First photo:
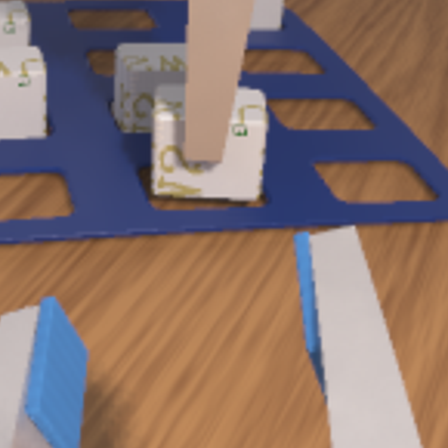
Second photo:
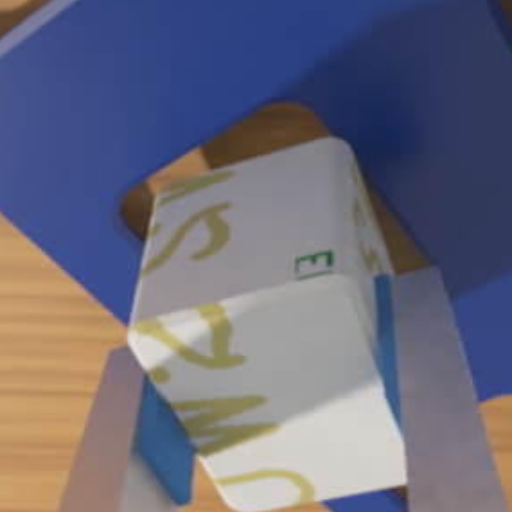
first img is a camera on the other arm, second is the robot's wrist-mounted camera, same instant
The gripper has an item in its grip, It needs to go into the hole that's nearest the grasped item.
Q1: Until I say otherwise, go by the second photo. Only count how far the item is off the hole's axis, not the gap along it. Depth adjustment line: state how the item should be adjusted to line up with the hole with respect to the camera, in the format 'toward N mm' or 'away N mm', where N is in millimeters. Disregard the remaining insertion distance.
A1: toward 0.8 mm

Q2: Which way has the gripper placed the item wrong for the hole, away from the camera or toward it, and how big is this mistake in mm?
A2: Away from the camera, 0.8 mm.

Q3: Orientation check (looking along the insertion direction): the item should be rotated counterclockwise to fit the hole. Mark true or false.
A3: True

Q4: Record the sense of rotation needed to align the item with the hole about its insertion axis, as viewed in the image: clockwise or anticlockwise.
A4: anticlockwise

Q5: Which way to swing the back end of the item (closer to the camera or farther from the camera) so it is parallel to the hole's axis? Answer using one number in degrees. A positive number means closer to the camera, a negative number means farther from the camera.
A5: -2

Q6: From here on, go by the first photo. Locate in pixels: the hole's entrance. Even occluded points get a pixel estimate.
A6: [201, 183]

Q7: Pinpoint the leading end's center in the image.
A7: [205, 179]

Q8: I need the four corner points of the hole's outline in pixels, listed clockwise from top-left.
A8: [134, 163], [244, 159], [272, 203], [153, 209]

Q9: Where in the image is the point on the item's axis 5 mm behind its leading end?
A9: [206, 166]

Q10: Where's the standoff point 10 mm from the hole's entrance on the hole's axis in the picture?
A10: [204, 156]

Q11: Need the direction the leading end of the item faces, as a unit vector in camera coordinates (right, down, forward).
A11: [-0.04, 0.78, 0.63]

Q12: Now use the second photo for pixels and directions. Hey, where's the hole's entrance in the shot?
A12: [283, 253]

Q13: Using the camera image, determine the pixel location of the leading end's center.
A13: [290, 262]

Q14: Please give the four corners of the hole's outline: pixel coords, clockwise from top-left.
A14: [103, 209], [295, 91], [450, 295], [274, 377]

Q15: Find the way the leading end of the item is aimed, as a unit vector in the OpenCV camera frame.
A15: [0.04, -0.71, 0.70]

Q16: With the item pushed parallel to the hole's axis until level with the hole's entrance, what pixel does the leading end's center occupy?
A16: [290, 258]

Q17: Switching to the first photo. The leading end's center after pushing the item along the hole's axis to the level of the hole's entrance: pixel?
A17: [205, 182]
